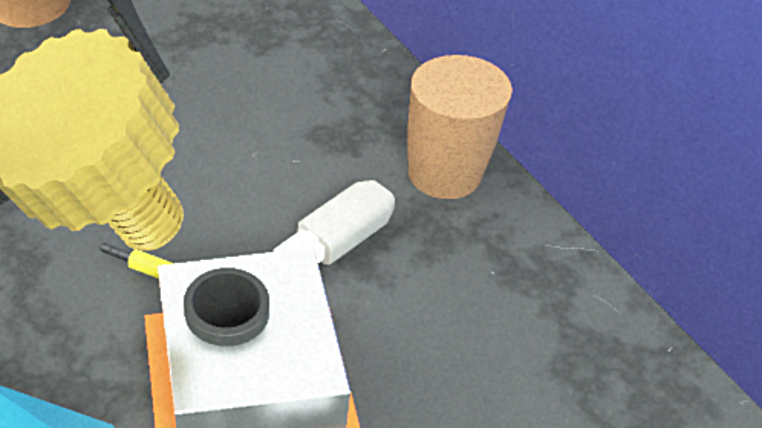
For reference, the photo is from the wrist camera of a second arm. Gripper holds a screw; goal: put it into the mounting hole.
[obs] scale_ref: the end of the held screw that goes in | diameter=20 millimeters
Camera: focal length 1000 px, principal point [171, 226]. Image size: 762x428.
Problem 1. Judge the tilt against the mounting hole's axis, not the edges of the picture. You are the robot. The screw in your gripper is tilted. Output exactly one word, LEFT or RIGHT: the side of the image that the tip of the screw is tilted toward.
RIGHT

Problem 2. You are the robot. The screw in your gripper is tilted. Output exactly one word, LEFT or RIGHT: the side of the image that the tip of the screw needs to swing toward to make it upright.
LEFT

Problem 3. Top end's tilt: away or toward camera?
toward
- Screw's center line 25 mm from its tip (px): [114, 176]
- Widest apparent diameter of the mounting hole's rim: 69 px
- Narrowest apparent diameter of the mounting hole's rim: 54 px
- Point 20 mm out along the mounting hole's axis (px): [224, 257]
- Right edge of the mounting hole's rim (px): [260, 297]
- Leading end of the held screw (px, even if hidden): [153, 222]
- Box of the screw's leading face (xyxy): [125, 195, 182, 250]
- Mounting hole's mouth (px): [226, 300]

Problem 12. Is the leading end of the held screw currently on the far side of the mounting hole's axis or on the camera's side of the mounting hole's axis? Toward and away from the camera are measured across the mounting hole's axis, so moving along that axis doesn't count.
Far side

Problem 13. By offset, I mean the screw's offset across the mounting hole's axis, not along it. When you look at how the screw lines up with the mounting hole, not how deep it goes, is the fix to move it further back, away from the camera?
No
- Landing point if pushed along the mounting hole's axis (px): [161, 286]
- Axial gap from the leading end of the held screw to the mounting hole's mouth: 29.4 mm
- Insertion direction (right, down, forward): [0.07, 0.67, 0.74]
